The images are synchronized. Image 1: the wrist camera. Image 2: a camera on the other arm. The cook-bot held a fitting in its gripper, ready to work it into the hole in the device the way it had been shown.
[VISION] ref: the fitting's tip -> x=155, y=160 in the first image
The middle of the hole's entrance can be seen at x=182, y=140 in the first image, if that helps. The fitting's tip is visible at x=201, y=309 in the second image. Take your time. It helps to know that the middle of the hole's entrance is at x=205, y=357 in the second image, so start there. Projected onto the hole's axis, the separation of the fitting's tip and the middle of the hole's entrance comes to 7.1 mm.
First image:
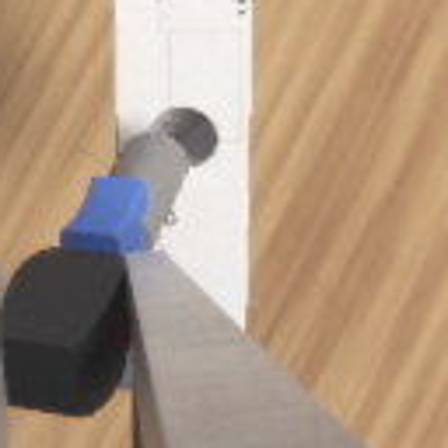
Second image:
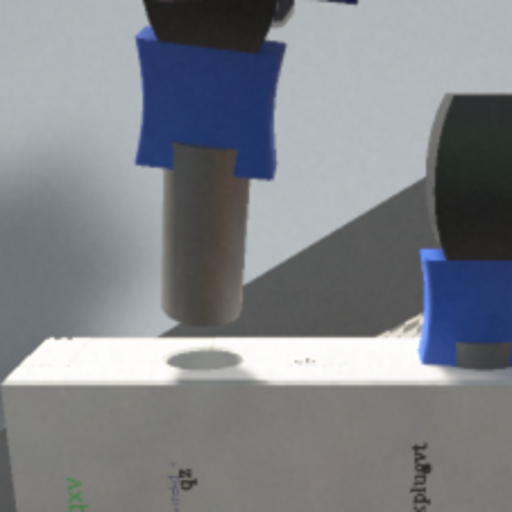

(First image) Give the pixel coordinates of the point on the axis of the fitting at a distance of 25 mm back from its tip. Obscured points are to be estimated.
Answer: x=106, y=256
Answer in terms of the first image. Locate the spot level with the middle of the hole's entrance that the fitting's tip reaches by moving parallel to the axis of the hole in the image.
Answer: x=158, y=141
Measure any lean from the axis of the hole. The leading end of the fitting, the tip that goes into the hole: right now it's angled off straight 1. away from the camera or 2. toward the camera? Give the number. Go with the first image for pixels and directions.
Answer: 2
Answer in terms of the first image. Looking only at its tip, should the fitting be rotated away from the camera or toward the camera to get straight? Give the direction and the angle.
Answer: Away from the camera, 8°
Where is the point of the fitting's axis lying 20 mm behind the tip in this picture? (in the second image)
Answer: x=208, y=147
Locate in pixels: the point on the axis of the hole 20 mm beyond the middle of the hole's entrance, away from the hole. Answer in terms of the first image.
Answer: x=176, y=197
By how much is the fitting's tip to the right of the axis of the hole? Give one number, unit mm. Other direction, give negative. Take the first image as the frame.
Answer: -3.4
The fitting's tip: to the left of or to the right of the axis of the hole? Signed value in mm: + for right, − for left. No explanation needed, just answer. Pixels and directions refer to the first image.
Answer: -3.4
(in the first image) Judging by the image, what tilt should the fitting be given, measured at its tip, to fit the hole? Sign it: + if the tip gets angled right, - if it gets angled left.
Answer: -10°
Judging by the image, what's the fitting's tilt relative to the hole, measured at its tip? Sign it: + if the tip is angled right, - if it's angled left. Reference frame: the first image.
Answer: 10°
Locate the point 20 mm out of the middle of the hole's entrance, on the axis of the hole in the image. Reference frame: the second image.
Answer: x=197, y=198
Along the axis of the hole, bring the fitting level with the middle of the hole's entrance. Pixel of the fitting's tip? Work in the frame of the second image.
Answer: x=203, y=365
